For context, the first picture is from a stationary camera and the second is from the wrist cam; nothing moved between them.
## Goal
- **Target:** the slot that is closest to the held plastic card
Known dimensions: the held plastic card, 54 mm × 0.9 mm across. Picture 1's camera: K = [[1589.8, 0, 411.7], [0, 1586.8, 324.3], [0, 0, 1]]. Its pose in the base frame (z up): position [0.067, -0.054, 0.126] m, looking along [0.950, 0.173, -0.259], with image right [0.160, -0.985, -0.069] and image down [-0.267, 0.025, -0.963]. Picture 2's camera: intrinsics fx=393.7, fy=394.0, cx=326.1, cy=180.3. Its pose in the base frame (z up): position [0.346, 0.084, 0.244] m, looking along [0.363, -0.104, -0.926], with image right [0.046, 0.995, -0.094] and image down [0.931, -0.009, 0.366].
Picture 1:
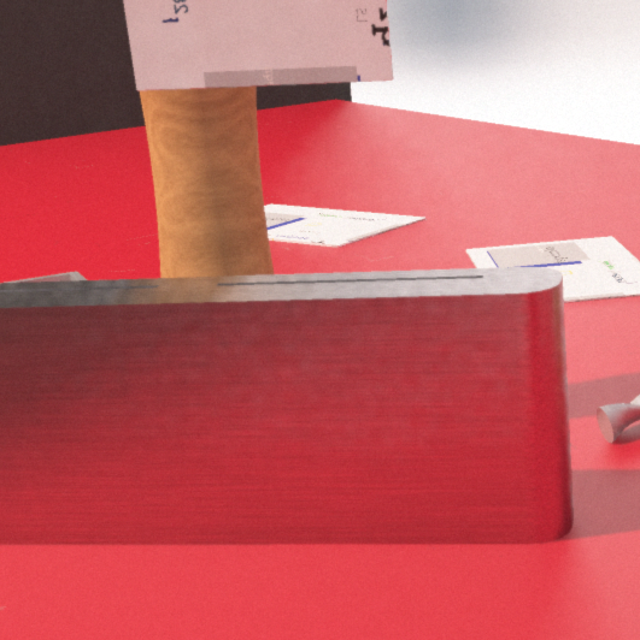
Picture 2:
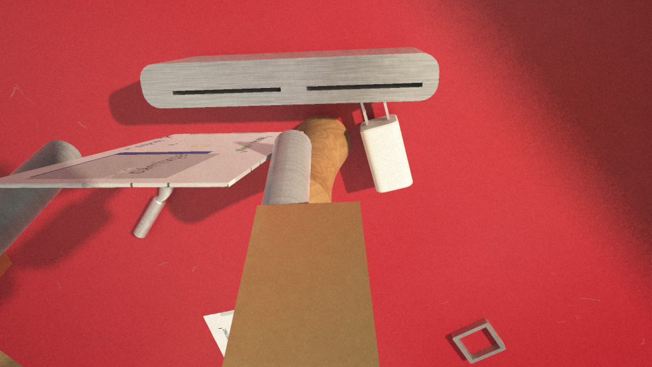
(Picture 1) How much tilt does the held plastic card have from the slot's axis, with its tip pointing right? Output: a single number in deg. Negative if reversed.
1
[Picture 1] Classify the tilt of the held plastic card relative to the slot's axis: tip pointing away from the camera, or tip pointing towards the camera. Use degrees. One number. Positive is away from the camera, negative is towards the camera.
8
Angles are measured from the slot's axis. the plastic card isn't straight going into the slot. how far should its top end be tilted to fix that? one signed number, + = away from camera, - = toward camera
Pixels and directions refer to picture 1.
+8°
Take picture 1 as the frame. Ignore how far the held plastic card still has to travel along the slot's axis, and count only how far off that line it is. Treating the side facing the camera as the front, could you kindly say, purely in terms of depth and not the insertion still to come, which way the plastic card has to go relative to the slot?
Toward the front
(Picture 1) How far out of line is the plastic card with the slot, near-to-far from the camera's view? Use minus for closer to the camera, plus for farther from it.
+15.4 mm
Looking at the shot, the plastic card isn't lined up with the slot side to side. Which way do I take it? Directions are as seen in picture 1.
Right
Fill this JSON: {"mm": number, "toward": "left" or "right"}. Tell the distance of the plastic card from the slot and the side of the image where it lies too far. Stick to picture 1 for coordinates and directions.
{"mm": 13.6, "toward": "left"}
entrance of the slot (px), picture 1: [348, 280]
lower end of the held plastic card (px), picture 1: [263, 85]
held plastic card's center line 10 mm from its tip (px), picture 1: [257, 37]
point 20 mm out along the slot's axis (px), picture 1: [340, 183]
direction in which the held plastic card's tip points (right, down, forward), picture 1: [0.08, 0.92, 0.39]
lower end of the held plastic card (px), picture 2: [238, 133]
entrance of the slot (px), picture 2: [226, 91]
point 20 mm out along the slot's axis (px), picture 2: [211, 98]
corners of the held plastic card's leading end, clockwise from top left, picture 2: [179, 133], [300, 131], [300, 133], [179, 136]
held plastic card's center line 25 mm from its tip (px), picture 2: [215, 142]
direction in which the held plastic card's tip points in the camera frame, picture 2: [0.11, -0.23, 0.97]
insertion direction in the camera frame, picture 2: [0.09, -0.37, 0.93]
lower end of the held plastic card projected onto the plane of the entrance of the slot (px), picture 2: [261, 114]
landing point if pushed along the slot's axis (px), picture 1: [280, 269]
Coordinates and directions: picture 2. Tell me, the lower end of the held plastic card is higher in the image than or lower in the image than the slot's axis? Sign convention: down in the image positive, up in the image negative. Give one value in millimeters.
11.0
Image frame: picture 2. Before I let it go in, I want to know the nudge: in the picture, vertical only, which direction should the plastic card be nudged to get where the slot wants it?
Up
